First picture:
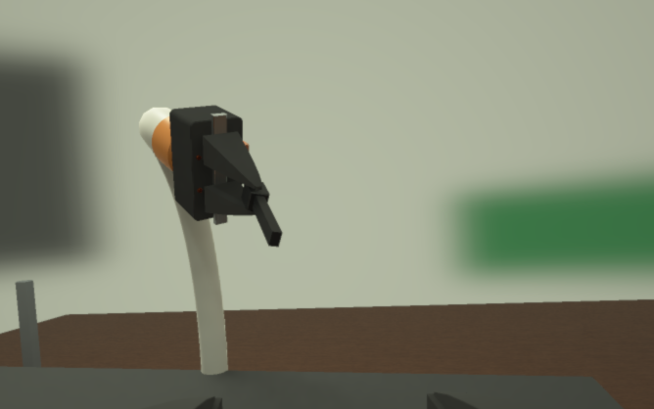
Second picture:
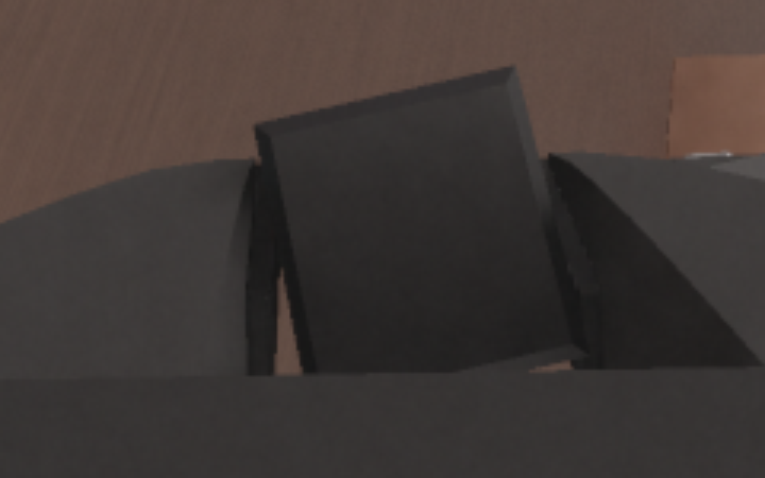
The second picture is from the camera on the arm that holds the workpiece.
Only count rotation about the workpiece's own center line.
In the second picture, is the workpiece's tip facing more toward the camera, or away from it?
Away
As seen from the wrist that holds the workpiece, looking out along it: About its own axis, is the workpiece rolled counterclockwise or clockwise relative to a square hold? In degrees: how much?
11.0 deg counterclockwise
